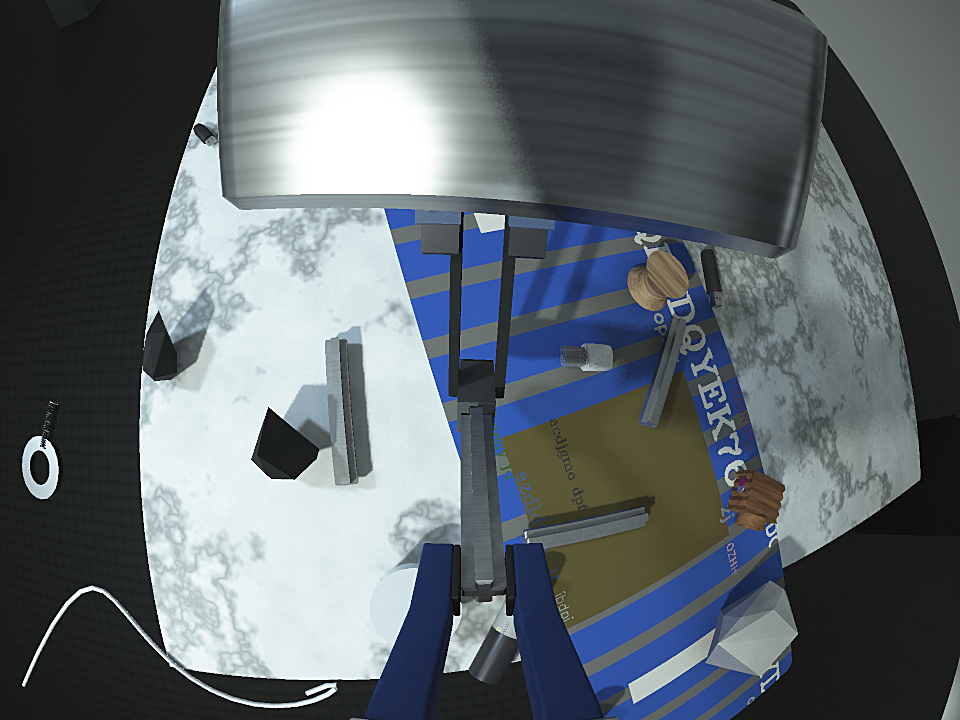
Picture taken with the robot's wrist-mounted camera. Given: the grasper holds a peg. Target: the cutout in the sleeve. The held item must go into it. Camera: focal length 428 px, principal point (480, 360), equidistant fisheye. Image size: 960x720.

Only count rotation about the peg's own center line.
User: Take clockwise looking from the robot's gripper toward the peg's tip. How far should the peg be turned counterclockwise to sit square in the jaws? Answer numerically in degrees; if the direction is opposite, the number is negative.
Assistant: 0

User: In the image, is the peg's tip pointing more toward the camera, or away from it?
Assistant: Away
